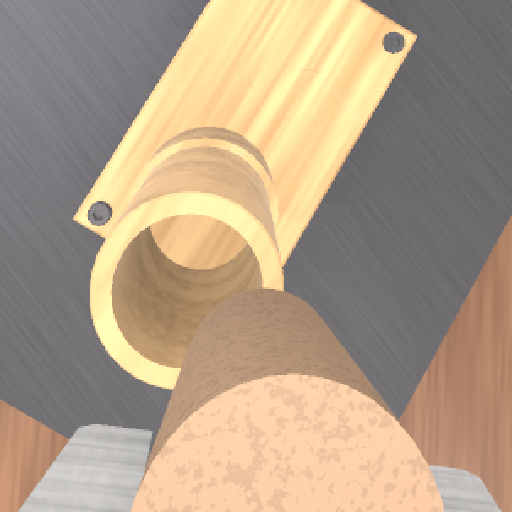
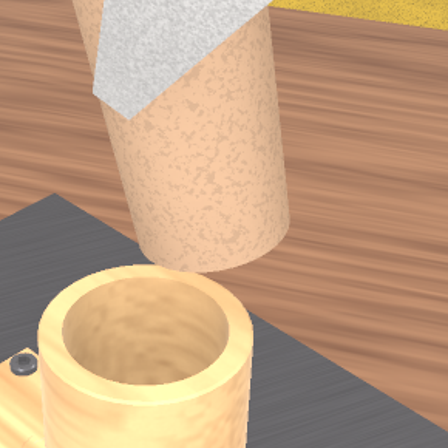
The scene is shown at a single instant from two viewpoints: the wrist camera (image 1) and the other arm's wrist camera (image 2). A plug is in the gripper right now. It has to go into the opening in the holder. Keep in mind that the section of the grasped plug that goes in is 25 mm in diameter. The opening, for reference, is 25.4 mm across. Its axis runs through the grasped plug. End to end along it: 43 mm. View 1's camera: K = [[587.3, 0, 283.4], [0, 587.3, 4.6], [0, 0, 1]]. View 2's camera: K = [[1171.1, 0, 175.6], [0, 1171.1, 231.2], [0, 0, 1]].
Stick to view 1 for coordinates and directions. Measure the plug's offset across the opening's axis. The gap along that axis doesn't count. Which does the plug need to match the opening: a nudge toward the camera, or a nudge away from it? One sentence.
It needs a nudge toward the camera.

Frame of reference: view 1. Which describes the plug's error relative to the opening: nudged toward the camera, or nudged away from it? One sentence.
It's nudged away from the camera.

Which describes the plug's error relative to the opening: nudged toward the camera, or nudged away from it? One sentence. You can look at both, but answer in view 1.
It's nudged away from the camera.

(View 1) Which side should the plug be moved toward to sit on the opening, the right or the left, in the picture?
left

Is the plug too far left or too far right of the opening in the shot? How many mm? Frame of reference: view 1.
Right, 12 mm

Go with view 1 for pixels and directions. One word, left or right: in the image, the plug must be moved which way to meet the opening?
left

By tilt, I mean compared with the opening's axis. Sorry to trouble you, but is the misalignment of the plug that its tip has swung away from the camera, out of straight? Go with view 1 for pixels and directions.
Yes

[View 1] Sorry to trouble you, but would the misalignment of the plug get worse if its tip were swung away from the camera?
Yes

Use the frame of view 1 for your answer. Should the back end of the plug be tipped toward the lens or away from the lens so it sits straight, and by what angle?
Away from the lens, 11°
